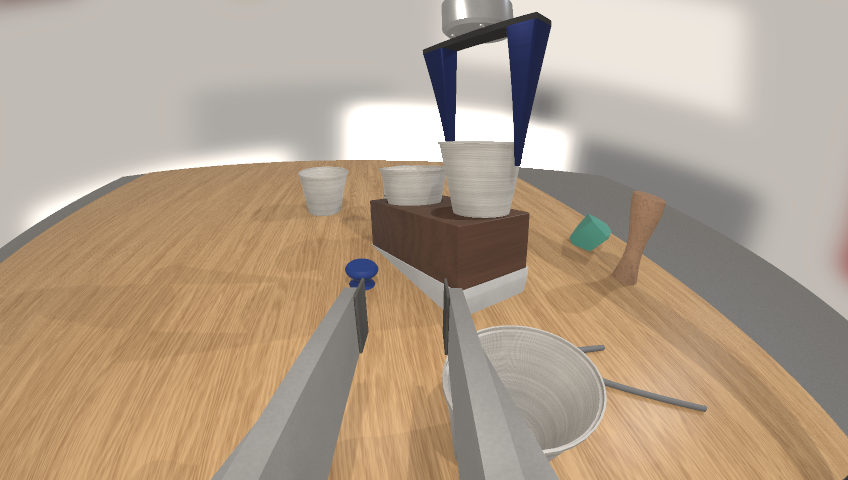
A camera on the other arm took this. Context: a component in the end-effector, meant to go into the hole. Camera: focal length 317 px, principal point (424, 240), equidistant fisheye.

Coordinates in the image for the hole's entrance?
(465, 212)

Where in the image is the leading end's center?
(481, 211)

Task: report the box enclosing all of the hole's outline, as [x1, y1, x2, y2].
[429, 205, 500, 220]

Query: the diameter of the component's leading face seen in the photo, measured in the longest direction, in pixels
56

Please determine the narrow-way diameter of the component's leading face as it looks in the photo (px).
11

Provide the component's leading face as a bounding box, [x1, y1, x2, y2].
[453, 206, 509, 217]

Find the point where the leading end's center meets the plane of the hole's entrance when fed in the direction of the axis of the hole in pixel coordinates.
(481, 212)

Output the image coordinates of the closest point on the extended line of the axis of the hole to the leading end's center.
(465, 210)

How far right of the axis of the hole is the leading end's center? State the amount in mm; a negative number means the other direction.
14.0

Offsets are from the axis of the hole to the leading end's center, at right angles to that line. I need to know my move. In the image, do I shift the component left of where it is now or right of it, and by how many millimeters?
Left of it, 14.0 mm

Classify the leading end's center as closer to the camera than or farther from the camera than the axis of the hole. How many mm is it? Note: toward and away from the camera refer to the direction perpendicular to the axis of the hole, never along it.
Unclear from this view: somewhere between 8.0 mm closer and 10.0 mm farther. A closer look or another angle would help.
